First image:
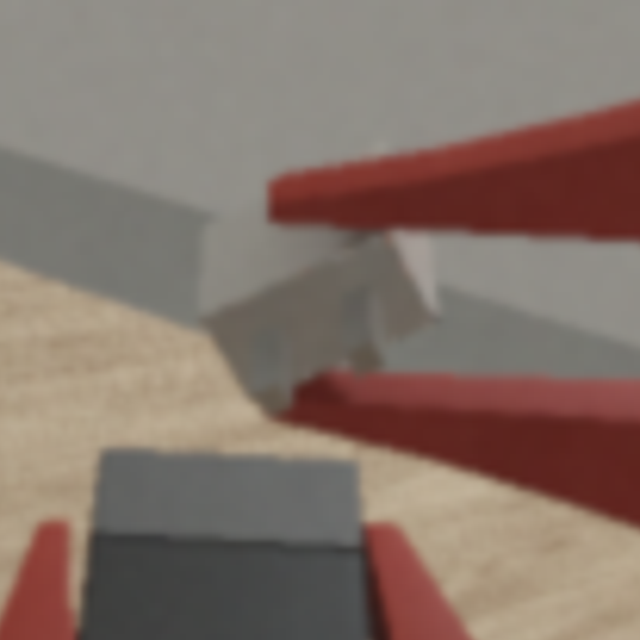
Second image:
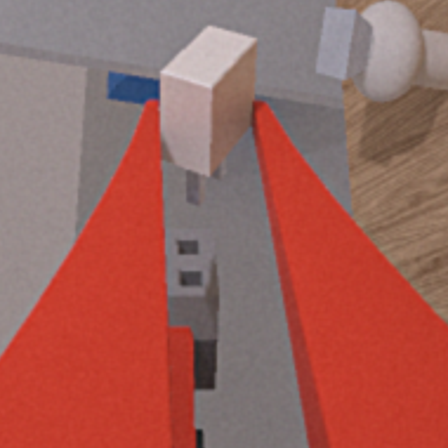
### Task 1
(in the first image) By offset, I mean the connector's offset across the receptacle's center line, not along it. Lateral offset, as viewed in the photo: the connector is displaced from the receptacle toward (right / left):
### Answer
Right

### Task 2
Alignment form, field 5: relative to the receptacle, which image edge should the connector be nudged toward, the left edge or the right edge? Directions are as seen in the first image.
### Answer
Left edge

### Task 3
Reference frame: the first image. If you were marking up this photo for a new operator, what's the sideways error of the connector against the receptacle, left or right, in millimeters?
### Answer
Right, 7 mm

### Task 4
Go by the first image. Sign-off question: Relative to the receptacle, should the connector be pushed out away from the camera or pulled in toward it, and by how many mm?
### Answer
In toward the camera, 2 mm

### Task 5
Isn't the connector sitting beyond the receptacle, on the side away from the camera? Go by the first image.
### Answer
Yes
